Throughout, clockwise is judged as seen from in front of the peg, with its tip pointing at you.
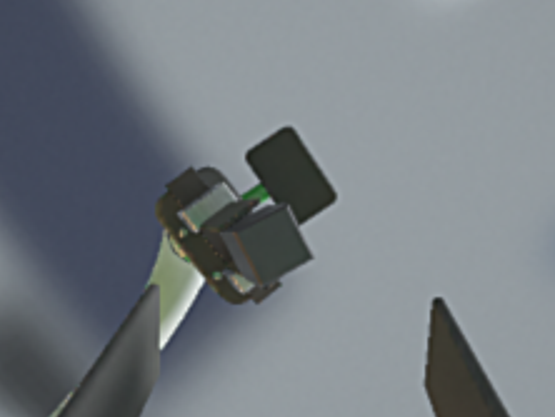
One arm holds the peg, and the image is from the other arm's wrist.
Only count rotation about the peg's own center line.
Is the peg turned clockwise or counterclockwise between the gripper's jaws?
clockwise
